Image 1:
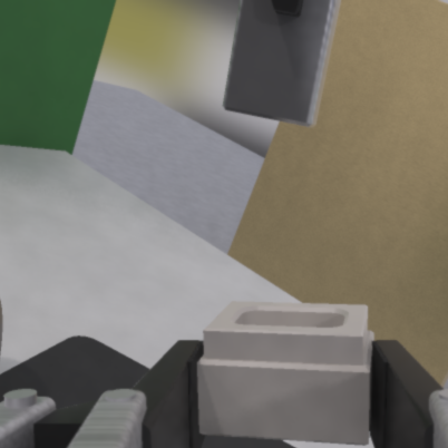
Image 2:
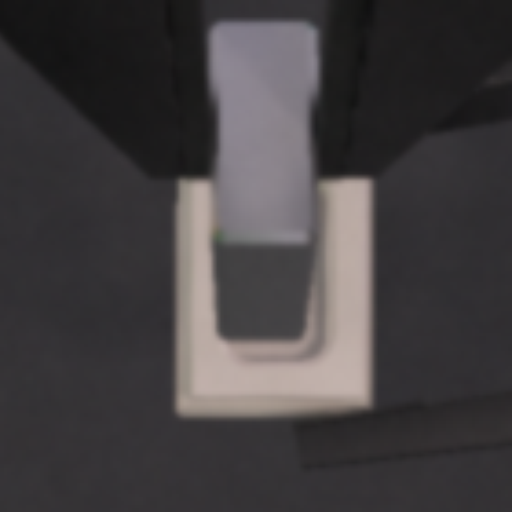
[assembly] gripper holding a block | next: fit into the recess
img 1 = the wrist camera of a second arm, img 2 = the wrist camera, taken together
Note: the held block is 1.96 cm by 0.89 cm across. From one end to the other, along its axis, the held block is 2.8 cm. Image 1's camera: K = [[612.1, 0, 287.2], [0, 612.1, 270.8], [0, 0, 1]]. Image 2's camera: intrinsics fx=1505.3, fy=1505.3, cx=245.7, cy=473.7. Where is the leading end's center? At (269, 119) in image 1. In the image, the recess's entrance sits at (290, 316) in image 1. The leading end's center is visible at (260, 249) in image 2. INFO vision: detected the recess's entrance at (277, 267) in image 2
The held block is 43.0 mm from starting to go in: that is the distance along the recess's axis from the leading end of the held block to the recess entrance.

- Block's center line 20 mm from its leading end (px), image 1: (287, 21)
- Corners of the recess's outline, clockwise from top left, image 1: (244, 306), (346, 309), (341, 326), (230, 322)
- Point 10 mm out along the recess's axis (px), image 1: (289, 272)
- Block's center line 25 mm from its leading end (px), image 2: (263, 141)
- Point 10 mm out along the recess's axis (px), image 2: (280, 255)
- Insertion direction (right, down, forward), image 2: [-0.02, 0.01, 1.00]
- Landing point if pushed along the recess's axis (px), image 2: (251, 301)
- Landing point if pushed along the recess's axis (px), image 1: (273, 311)
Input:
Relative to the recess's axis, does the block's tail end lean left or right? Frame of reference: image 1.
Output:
Right
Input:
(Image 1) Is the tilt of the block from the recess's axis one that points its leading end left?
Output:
Yes
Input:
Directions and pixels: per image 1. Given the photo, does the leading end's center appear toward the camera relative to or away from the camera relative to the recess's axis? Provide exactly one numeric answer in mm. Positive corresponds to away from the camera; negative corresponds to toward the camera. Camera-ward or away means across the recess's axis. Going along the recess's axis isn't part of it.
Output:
4.1
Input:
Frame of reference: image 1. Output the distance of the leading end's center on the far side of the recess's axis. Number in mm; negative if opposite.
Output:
4.1
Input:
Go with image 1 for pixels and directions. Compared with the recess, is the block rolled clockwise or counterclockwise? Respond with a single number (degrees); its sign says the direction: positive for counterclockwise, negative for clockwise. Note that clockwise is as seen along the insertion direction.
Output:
0
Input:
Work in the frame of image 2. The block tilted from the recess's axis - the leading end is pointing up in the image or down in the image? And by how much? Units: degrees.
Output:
Down, 12°
